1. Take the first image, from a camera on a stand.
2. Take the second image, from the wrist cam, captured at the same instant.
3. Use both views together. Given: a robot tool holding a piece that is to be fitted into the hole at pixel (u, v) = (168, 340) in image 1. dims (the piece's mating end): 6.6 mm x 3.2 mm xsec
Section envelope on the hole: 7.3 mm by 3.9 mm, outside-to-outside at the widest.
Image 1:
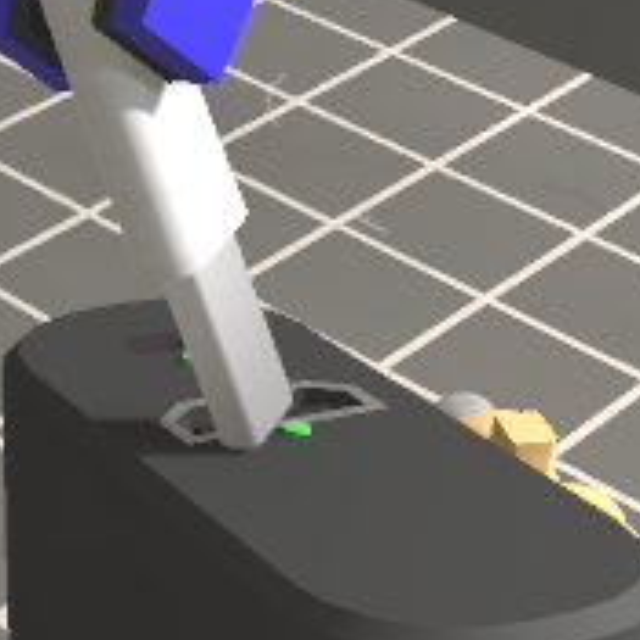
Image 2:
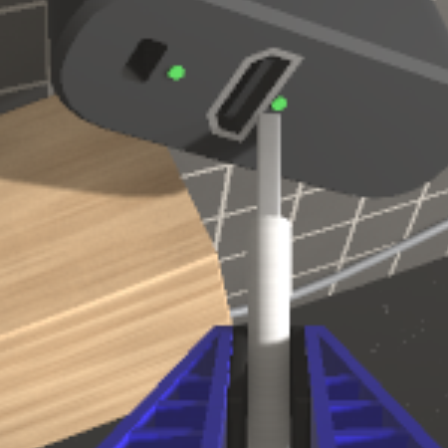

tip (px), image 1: x=258, y=423
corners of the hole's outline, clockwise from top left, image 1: x=117, y=340, x=196, y=326, x=219, y=341, x=138, y=355
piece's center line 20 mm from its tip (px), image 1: x=174, y=195
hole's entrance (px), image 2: x=143, y=60
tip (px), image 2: x=268, y=124
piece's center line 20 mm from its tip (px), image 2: x=268, y=259
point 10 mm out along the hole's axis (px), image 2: x=151, y=114
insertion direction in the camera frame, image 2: [-0.19, -0.59, 0.79]
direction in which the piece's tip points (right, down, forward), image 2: [0.00, -0.80, 0.59]
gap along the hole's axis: 1 mm
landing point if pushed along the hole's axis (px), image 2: x=267, y=118
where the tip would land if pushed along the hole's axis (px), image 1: x=258, y=438
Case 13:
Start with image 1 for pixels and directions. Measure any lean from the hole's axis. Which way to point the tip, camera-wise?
Toward the camera.
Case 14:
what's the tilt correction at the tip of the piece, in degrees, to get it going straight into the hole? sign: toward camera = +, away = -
+9°
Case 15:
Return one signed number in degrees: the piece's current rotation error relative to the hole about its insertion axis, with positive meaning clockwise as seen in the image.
-32
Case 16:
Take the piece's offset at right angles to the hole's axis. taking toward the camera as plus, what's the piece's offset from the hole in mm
+20 mm
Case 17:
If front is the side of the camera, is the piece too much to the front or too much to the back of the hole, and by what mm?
Too much to the front, 20 mm.
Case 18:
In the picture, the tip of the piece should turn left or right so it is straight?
left
